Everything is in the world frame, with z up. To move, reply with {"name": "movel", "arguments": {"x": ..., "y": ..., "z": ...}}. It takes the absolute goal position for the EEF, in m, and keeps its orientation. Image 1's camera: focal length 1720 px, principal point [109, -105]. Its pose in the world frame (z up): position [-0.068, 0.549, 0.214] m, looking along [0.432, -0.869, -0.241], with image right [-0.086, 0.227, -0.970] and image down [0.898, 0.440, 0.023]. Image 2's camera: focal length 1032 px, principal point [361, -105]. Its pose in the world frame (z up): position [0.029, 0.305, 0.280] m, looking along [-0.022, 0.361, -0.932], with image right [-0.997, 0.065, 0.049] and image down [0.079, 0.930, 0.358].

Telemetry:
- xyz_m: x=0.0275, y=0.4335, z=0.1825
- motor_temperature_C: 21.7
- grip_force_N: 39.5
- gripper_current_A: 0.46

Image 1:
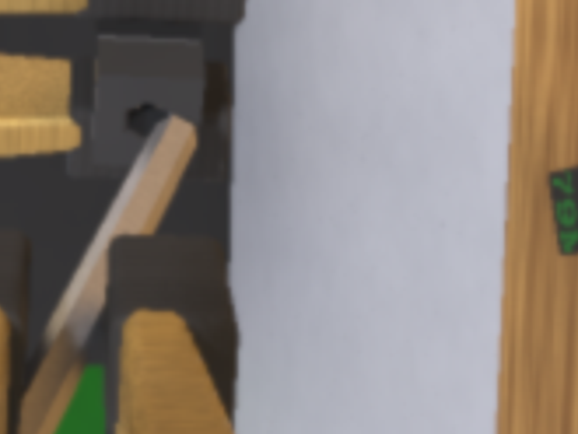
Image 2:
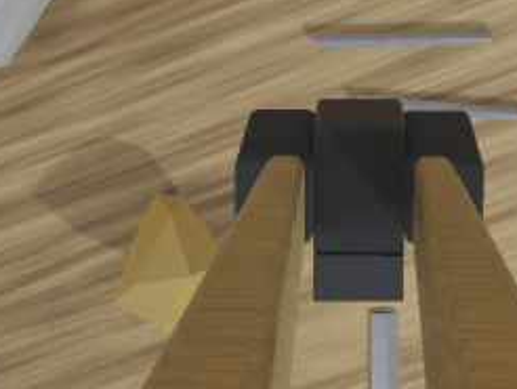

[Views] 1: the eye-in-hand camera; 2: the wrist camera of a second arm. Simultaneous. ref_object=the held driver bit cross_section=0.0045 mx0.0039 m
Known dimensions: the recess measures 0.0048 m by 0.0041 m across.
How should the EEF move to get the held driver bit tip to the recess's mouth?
{"name": "movel", "arguments": {"x": 0.0305, "y": 0.4272, "z": 0.1837}}
